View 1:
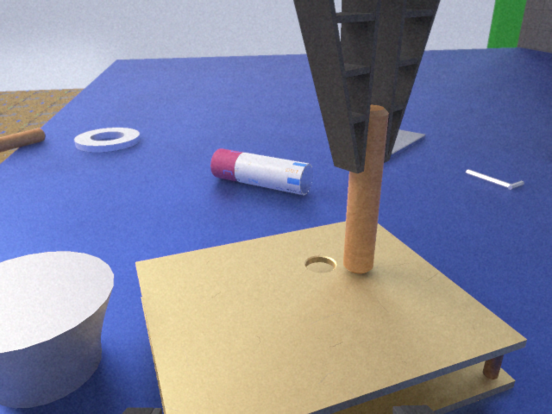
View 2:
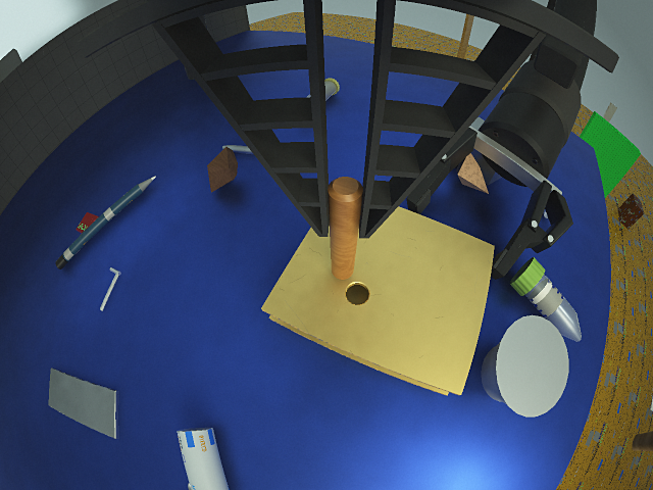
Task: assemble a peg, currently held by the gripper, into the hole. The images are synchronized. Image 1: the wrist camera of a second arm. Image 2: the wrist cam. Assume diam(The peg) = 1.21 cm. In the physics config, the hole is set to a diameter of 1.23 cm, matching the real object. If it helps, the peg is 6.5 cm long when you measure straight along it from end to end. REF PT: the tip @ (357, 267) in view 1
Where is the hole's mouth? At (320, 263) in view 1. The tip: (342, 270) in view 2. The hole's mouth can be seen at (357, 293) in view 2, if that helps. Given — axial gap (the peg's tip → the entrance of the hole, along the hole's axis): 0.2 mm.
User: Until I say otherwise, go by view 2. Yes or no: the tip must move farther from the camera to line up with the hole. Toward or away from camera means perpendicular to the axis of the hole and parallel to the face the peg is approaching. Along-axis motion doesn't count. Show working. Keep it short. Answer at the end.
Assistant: View 2: tip at (342, 270), hole at (357, 293)
View 1: tip at (357, 267), hole at (320, 263)
Let g be the gap along the axis, d the offset away from view 2's camera, and s the offset to the right in view 2
s ≈ -9.4 mm
In view 2 it looks 10.4 mm out along the axis: 0.36 g + 0.93 d + 0.09 s = 10.4
In view 1 it looks -0.8 mm out along the axis: 0.85 g - 0.38 d - 0.38 s = -0.8
Solving: g = 0.2 mm, d = 12.0 mm
Answer: No
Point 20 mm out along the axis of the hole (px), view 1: (322, 220)
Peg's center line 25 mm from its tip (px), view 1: (362, 212)
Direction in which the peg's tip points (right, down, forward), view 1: [0.00, 0.90, 0.43]
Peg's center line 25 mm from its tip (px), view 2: (343, 247)
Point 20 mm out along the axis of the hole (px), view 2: (360, 277)
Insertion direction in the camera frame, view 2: [0.02, 0.51, 0.86]
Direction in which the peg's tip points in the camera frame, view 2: [0.02, 0.51, 0.86]
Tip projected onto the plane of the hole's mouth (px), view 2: (342, 270)
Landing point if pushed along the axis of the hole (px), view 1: (357, 268)
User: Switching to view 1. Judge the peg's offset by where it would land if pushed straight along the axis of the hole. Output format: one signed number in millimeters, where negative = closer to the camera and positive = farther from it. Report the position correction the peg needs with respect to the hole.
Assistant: 1.1
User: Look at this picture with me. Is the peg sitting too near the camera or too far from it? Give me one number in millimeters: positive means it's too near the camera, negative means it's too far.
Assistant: +1.1 mm
